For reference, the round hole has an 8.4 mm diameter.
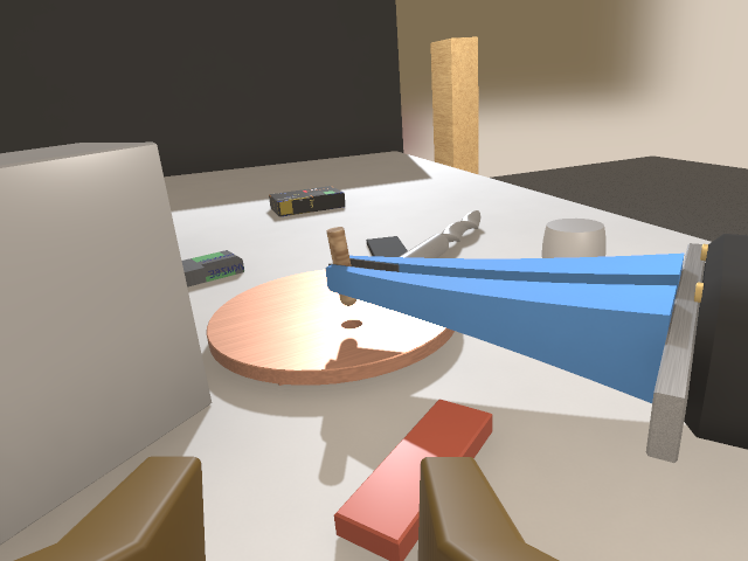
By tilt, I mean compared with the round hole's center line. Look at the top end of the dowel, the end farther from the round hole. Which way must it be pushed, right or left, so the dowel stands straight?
Right

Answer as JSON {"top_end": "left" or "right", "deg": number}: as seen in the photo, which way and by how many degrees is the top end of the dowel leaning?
{"top_end": "left", "deg": 5}
